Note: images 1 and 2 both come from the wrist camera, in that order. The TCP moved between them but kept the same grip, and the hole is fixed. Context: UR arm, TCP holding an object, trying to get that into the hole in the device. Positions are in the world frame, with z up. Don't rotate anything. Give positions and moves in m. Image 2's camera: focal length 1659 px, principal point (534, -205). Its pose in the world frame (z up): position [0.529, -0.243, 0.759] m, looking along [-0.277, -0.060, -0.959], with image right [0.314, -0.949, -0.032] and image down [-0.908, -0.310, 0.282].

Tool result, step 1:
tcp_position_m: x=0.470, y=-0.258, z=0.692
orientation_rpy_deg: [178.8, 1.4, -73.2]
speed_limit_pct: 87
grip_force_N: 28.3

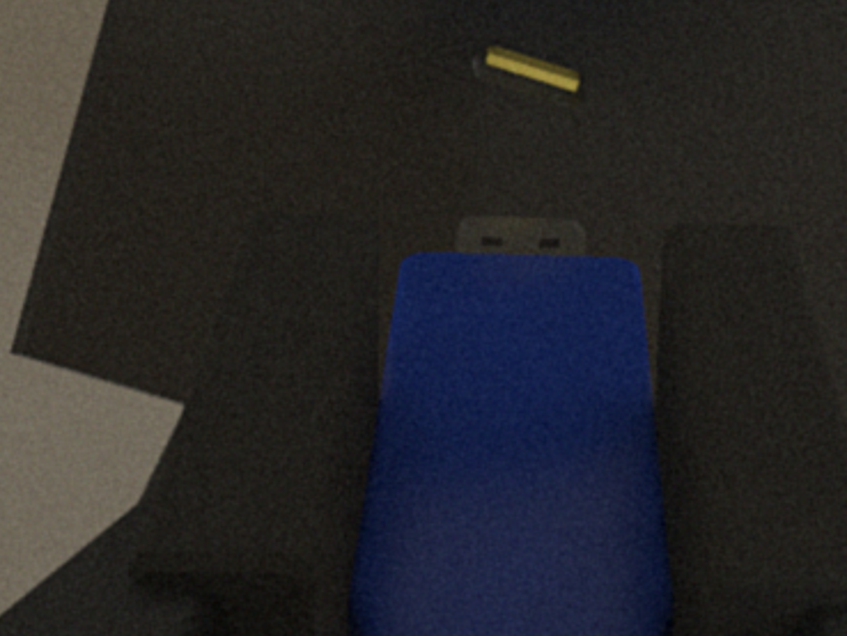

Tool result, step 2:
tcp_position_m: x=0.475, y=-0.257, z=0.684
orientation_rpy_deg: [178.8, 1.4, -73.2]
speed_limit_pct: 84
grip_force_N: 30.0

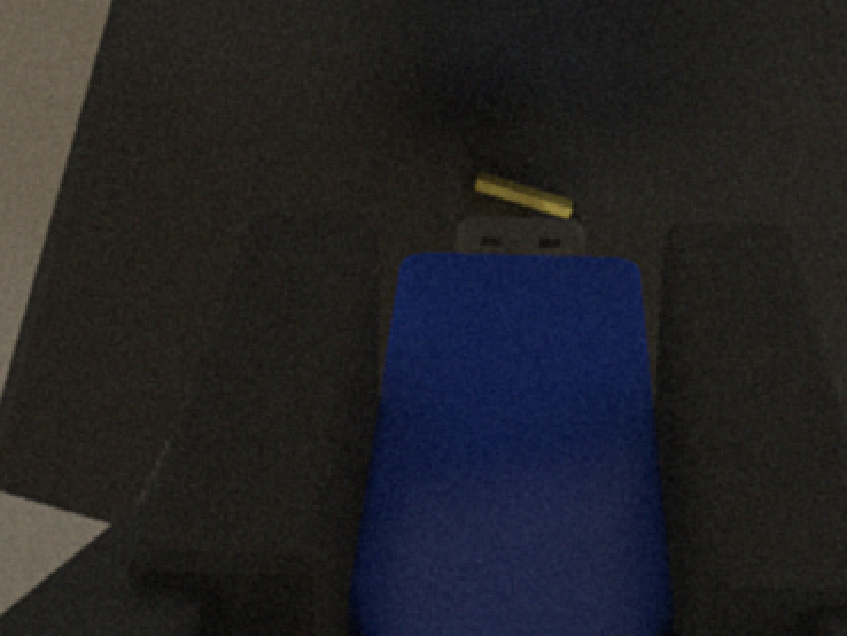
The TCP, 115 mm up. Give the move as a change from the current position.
x=0.000, y=0.000, z=0.115
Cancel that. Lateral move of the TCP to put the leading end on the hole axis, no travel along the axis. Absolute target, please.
x=0.475, y=-0.257, z=0.684
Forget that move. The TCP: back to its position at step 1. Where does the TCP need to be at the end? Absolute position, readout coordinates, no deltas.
x=0.470, y=-0.258, z=0.692
